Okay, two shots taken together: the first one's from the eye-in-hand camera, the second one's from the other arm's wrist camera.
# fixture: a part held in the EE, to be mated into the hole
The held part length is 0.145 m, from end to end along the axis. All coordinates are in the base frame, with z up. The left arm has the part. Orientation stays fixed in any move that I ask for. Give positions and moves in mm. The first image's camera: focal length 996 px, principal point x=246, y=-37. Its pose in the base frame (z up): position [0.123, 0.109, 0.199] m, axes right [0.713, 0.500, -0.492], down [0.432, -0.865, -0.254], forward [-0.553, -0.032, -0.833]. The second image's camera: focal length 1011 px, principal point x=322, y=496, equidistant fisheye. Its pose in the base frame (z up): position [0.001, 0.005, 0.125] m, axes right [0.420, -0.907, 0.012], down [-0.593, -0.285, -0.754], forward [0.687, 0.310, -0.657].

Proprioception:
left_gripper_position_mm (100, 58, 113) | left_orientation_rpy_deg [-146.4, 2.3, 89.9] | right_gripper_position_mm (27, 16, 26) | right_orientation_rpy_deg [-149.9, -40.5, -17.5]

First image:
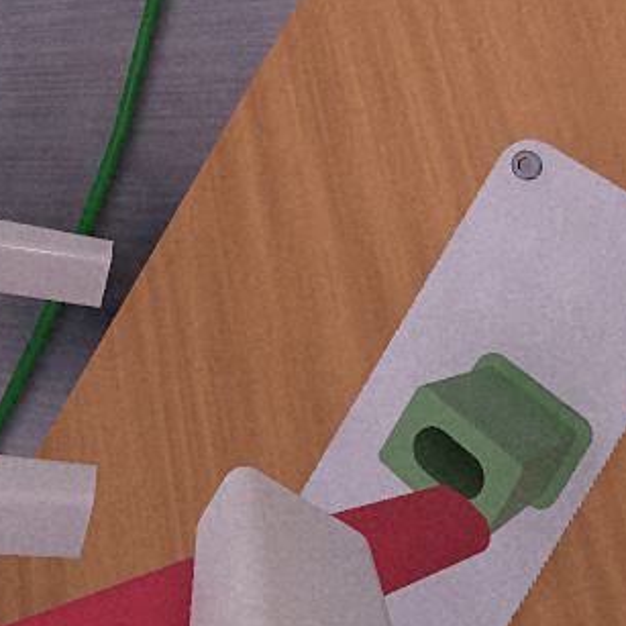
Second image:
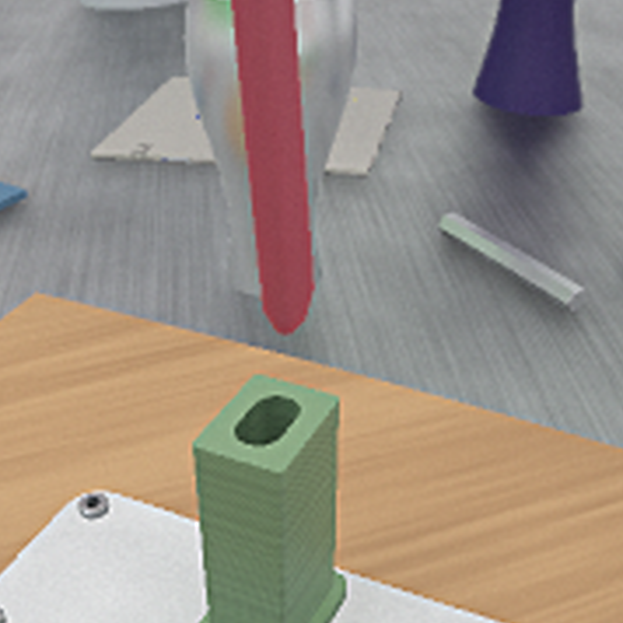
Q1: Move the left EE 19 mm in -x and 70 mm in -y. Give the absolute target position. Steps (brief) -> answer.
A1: Now at (100, 58, 113)
Move by (-19, -70, 0)
x: 100 - 19 = 81
y: 58 - 70 = -12
z: 113 + 0 = 113
Final answer: (81, -12, 113)
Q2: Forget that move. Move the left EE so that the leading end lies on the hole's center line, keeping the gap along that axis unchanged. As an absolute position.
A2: (92, 58, 113)
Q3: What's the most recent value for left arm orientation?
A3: [-146.4, 2.3, 89.9]
